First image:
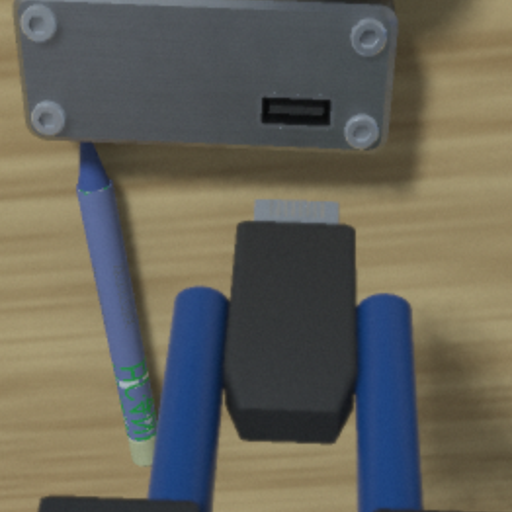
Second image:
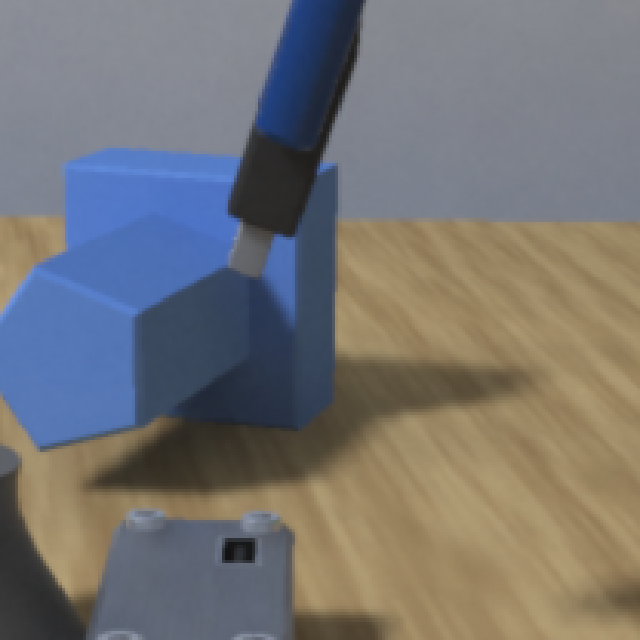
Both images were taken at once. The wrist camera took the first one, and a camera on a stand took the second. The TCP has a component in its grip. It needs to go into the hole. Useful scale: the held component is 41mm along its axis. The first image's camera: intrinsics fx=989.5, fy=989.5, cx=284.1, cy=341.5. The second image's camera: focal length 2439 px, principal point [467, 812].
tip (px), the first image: [296, 211]
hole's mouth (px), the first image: [296, 111]
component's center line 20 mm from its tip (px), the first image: [293, 305]
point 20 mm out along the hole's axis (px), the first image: [292, 149]
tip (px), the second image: [244, 266]
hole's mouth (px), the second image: [239, 550]
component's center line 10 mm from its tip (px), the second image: [265, 203]
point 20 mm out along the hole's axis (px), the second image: [239, 427]
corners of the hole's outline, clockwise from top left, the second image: [223, 538], [257, 538], [255, 564], [220, 563]
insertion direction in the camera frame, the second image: [-0.04, 0.92, 0.39]
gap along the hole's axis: 44.5 mm
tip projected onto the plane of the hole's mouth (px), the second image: [242, 548]
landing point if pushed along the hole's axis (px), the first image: [302, 114]
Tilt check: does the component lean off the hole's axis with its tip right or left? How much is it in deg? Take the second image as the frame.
19 degrees left
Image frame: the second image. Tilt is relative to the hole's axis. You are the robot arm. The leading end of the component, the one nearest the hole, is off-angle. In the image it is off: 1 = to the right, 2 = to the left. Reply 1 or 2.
2
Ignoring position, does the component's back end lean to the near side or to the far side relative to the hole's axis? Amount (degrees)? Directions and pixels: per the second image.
0 degrees
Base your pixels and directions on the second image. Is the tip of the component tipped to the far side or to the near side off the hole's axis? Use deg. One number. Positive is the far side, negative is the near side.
0
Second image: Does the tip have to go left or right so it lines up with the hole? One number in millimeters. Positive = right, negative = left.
-0.6
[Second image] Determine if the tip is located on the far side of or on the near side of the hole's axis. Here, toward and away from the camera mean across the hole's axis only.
far side
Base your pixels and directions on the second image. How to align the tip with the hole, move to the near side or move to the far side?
near side
